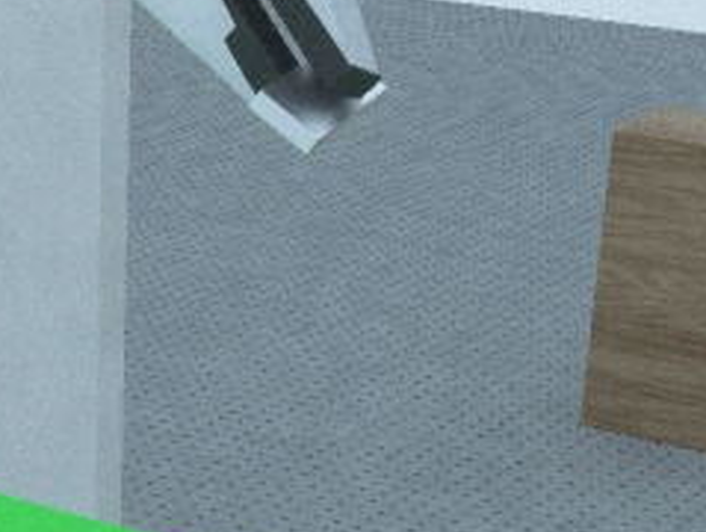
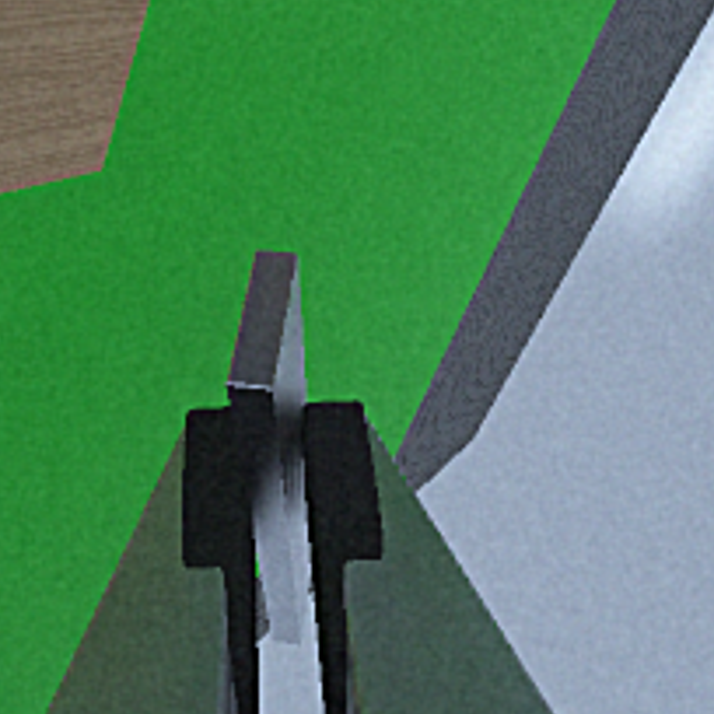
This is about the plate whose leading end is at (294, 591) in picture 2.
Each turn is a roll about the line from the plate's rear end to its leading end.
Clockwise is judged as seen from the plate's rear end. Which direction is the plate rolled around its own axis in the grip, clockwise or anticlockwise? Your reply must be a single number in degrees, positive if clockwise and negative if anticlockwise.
12
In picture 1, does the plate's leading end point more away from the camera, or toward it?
toward
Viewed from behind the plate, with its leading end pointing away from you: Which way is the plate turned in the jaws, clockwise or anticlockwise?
clockwise
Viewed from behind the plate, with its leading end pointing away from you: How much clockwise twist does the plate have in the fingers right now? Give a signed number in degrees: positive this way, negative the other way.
12
